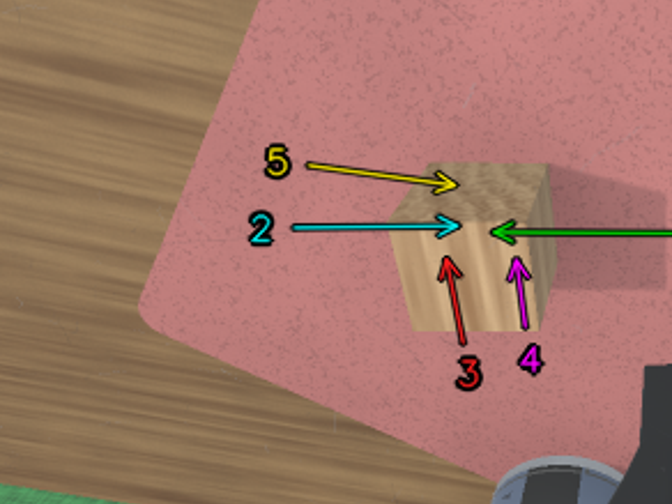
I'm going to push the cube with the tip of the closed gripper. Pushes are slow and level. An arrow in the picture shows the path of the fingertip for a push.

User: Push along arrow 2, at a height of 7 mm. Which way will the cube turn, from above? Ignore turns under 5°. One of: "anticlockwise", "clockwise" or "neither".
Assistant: neither

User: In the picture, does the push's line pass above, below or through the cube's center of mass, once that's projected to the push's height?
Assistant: Through it

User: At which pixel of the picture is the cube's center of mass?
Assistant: (482, 244)

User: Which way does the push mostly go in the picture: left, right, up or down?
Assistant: right

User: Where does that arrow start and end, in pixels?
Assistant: From (293, 227) to (457, 225)
